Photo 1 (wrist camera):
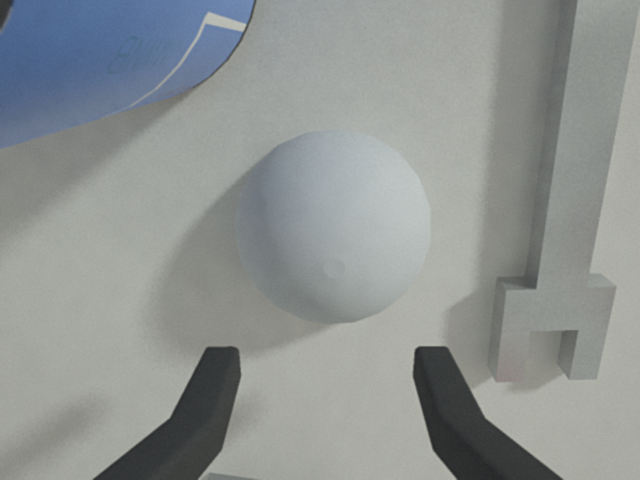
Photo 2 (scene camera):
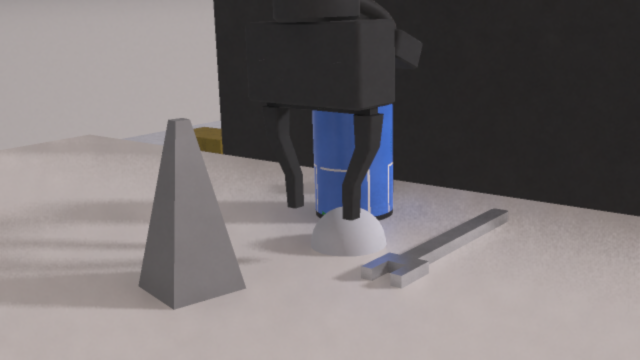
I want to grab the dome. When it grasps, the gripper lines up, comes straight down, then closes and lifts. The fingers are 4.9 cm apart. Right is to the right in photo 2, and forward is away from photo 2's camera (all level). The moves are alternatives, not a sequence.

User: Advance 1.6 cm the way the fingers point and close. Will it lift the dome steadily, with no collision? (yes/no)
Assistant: no

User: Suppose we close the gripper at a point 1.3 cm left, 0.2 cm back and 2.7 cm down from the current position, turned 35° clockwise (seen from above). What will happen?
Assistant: The fingers miss it, and close on air.
